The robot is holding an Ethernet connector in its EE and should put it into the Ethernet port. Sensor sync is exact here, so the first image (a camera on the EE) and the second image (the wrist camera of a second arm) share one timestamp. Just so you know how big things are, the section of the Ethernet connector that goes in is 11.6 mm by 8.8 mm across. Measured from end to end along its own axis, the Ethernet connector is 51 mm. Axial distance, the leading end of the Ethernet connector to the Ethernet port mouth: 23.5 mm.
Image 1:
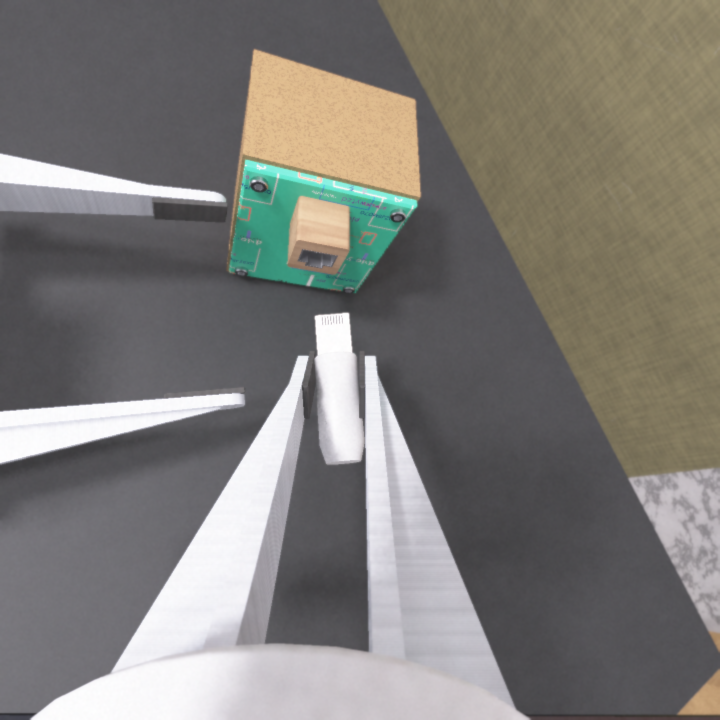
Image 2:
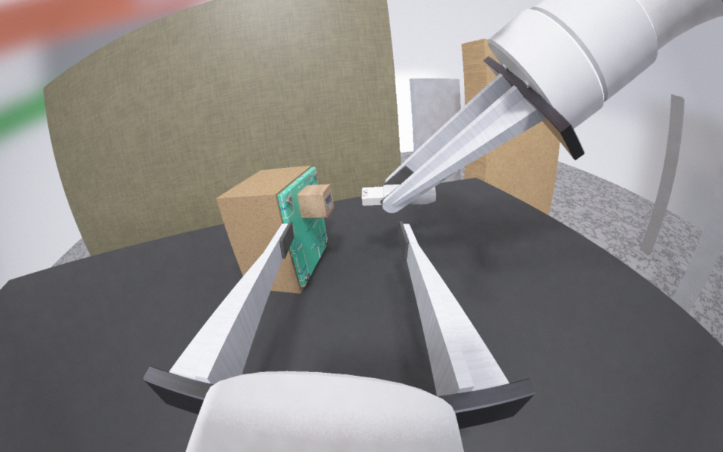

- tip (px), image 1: (332,318)
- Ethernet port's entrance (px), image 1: (317,258)
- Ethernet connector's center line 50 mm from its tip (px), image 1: (343,458)
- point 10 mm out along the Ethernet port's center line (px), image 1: (316,282)
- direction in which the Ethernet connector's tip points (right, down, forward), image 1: [-0.09, -0.95, 0.30]
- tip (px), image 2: (362,196)
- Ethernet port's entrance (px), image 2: (328,200)
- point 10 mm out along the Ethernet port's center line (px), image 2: (342,200)
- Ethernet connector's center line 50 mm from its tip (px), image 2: (432,193)
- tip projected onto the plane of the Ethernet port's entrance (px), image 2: (331,197)
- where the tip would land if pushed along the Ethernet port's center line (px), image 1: (333,261)

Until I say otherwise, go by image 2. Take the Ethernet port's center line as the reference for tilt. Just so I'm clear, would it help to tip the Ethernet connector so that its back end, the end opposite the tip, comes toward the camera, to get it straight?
Yes

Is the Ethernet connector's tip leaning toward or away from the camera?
It's leaning toward the camera.

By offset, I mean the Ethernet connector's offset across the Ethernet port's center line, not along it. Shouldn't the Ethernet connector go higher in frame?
No

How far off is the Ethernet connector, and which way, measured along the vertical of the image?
2 mm toward the top

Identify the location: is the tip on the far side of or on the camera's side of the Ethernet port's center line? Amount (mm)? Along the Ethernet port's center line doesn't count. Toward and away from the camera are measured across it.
far side, 6 mm

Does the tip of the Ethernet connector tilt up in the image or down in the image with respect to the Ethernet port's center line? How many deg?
down, 2°

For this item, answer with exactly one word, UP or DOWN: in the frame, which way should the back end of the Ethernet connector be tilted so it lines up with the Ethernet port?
DOWN

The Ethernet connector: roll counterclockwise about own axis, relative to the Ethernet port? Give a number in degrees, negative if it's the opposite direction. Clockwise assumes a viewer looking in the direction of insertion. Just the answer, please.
+19
